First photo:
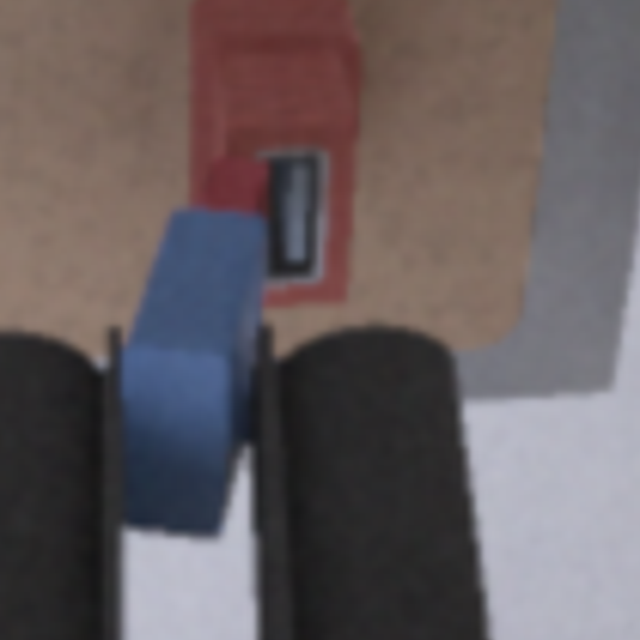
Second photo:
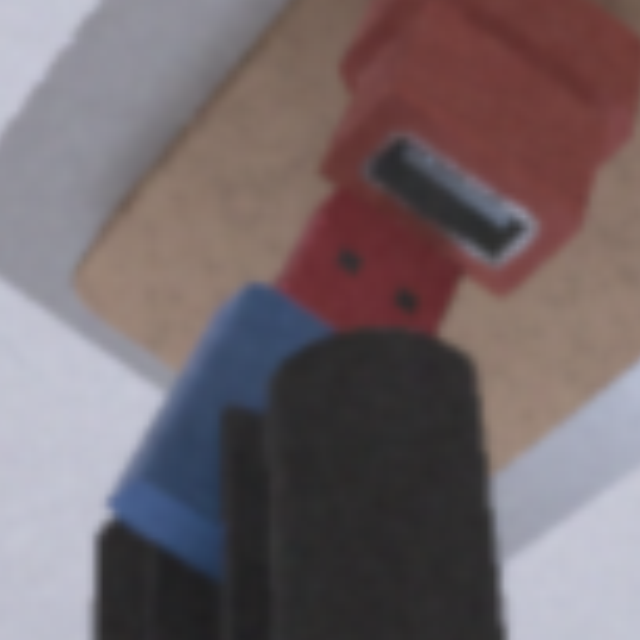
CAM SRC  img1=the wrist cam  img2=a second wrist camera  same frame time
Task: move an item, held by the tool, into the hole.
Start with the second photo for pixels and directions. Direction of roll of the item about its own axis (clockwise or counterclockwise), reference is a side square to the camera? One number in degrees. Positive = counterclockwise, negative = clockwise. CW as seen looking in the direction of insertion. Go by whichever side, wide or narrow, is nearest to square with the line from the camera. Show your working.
Across its tip, its midline runs from x=328, y=193 to x=454, y=280
Square to the camera, that would run from x=321, y=203 to x=462, y=271
So it's rolled about 15° clockwise
Answer: -15
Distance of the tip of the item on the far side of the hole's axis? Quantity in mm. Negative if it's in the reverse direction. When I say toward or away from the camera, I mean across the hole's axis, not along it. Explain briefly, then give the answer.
The second photo: tip at x=391, y=237, hole at x=448, y=199
The first photo: tip at x=239, y=218, hole at x=288, y=218
Let g be the gap along the axis, d the offset away from the second photo's camera, and s the offset to the right in the second photo
s ≈ -3.0 mm
In the second photo it looks 4.2 mm out along the axis: 0.66 g + 0.75 d + 0.01 s = 4.2
In the first photo it looks -3.9 mm across the axis (right is positive): -0.99 d + 0.15 s = -3.9
Solving: g = 2.4 mm, d = 3.5 mm
Answer: 3.5
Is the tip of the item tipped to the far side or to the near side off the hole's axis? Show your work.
If it were straight, the item would be seen about 43° from end-on
It's seen about 54° from end-on
Its back end leans 54 - 43 = 11° to the far side, so its tip points to the near side
Answer: near side
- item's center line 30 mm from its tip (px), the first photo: x=174, y=445
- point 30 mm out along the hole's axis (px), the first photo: x=324, y=443
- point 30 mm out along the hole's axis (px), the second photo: x=336, y=485
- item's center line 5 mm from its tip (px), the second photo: x=367, y=285
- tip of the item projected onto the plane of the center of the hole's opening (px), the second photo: x=399, y=217
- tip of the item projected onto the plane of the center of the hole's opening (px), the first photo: x=237, y=202
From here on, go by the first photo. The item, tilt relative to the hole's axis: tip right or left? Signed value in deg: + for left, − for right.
-12
